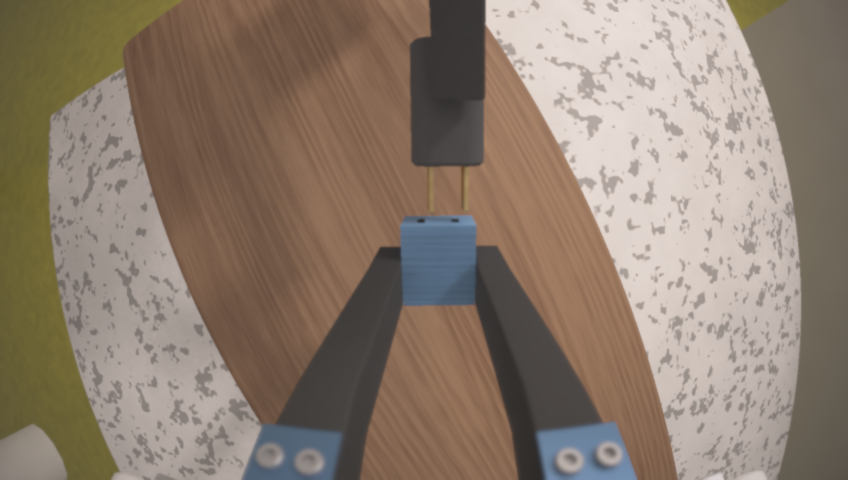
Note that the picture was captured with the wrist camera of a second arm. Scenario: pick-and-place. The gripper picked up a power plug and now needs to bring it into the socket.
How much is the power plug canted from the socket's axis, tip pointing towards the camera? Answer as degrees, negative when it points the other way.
-1
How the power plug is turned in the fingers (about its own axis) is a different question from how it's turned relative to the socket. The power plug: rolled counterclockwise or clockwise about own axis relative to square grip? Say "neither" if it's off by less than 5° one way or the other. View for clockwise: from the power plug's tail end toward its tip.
counterclockwise
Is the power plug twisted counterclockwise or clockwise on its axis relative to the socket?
counterclockwise
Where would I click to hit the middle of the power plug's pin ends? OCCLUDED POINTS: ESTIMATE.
[447, 210]
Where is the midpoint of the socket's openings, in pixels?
[438, 220]
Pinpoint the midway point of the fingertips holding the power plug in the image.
[455, 102]
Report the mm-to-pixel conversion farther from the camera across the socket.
0.5
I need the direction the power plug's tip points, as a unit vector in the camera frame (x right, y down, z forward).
[0.01, 0.96, 0.27]
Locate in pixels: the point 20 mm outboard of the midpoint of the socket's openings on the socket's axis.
[437, 166]
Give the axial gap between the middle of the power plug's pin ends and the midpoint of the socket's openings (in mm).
4.0
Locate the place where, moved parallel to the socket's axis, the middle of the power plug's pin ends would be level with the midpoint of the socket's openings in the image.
[447, 221]
